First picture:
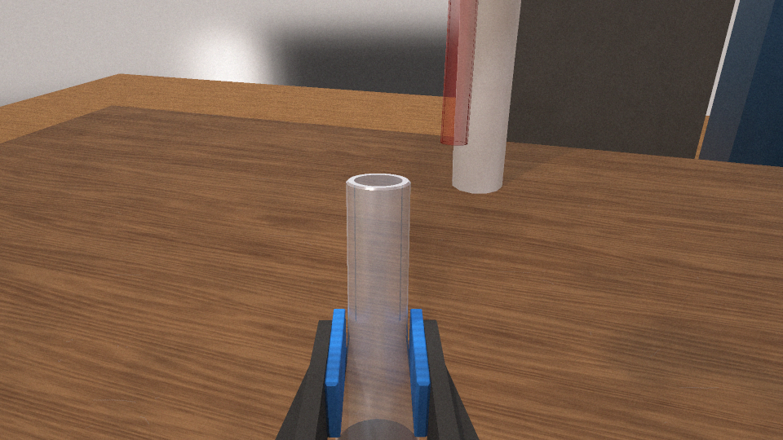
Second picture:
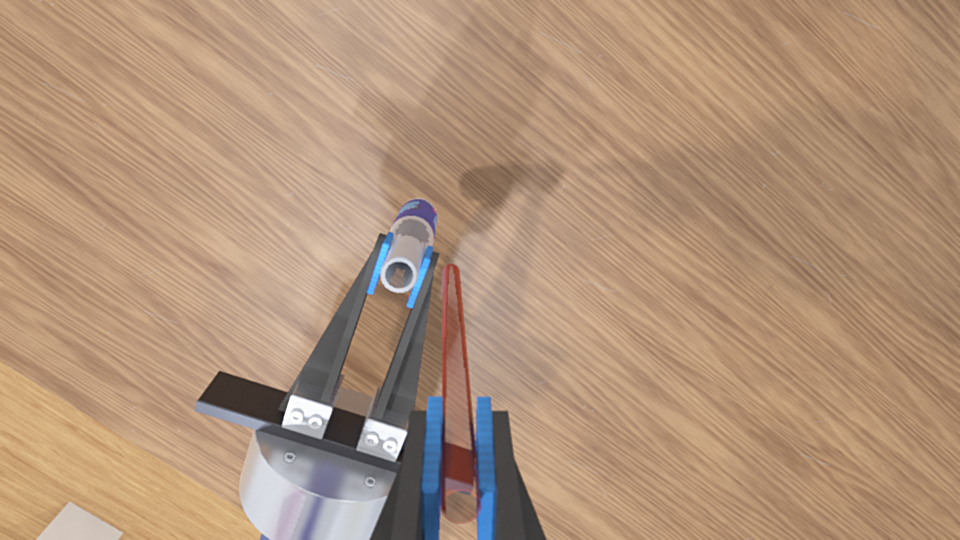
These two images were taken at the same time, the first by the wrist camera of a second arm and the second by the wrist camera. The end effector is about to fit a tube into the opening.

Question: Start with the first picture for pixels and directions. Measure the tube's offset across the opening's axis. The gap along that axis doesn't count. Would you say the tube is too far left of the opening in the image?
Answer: No

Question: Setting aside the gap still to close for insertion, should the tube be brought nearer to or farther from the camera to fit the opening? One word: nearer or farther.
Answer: nearer

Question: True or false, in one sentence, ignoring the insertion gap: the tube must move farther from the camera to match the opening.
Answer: False, it must not move farther from the camera.

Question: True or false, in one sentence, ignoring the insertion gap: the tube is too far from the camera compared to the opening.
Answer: True, it is too far from the camera.
